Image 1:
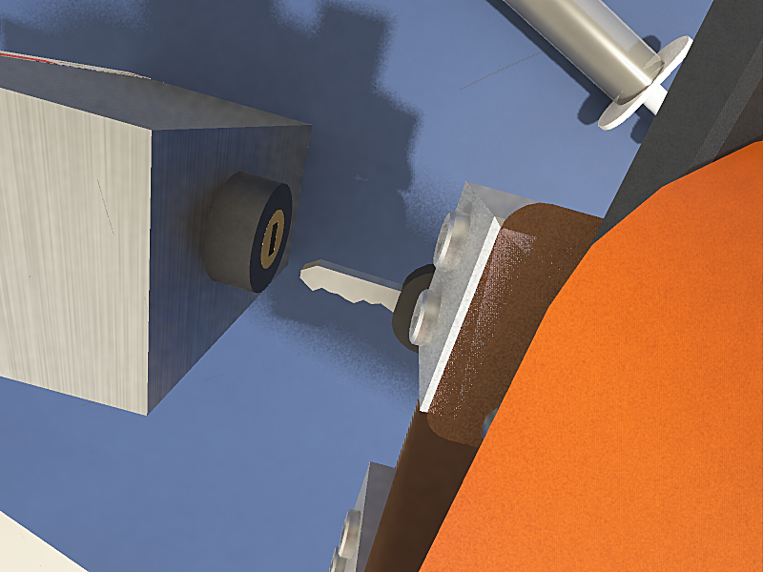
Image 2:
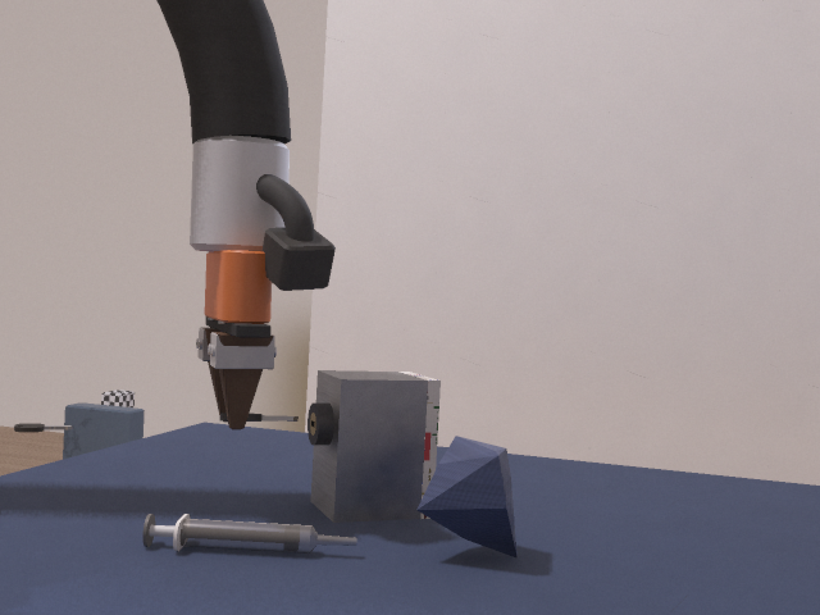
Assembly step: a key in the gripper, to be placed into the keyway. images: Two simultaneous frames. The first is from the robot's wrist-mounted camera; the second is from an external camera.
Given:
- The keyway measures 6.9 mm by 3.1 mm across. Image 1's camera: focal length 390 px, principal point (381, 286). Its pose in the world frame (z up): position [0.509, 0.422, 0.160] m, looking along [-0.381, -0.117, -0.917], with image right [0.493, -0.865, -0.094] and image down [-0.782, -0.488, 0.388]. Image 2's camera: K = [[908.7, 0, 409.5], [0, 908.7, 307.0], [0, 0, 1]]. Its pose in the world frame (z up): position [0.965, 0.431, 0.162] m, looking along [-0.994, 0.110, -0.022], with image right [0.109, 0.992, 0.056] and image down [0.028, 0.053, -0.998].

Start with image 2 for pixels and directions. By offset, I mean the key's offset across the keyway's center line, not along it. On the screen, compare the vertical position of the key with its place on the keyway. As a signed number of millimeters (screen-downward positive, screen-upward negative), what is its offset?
-2.7 mm
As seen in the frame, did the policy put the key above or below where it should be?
Above
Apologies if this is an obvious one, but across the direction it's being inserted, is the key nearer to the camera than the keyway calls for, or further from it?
further
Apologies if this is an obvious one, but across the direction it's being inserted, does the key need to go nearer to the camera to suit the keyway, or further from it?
nearer
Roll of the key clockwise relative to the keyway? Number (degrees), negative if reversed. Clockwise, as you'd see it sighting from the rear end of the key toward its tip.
-11
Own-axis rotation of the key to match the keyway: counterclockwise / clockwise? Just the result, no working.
clockwise
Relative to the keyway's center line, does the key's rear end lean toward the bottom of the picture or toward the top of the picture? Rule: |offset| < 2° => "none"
none
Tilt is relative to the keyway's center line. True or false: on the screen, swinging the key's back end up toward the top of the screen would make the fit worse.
True
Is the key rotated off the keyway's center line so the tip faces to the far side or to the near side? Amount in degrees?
near side, 1°
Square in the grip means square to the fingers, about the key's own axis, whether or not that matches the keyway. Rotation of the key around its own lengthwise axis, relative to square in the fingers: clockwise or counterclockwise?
counterclockwise
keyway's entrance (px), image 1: (273, 239)
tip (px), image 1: (302, 270)
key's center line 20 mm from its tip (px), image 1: (397, 300)
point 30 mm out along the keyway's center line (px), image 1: (415, 279)
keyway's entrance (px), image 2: (313, 424)
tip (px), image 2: (297, 418)
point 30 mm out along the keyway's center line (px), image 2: (257, 424)
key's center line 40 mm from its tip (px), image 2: (222, 416)
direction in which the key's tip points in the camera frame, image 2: [0.94, 0.07, 0.34]
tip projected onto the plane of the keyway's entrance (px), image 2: (311, 418)
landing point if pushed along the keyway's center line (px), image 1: (266, 260)
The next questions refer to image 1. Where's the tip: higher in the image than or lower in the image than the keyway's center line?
lower
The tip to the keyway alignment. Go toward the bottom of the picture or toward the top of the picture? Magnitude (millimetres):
up, 4.5 mm
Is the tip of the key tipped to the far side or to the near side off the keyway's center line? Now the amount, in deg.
far side, 1°
